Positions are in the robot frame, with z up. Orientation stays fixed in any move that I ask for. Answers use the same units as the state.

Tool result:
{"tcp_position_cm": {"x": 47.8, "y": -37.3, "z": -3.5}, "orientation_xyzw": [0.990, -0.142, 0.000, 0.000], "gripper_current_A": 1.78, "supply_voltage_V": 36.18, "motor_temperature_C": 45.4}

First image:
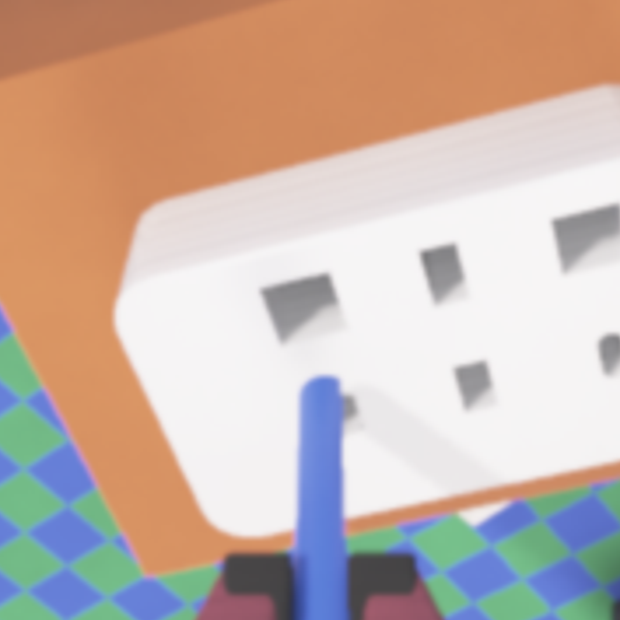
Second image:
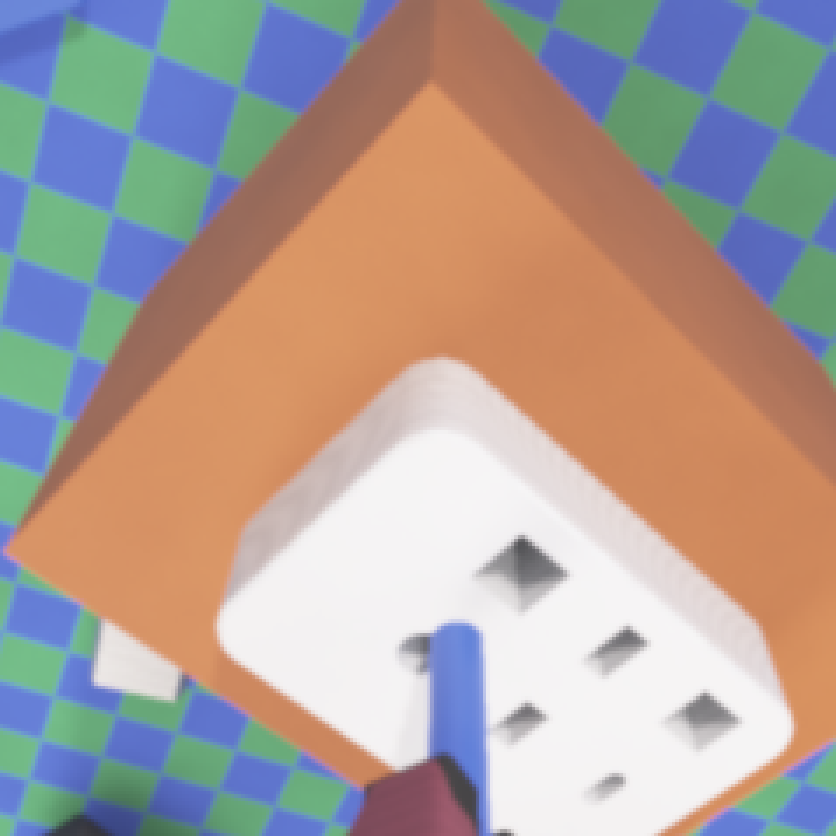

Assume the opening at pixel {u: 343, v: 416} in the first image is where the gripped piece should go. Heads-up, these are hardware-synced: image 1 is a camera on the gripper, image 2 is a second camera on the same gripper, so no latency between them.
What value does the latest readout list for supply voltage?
36.18 V

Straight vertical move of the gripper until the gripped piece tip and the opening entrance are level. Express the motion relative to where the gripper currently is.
{"x": 0.0, "y": 0.0, "z": -0.4}

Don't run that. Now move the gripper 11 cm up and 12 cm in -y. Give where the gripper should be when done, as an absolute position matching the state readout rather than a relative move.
{"x": 47.8, "y": -49.3, "z": 7.5}
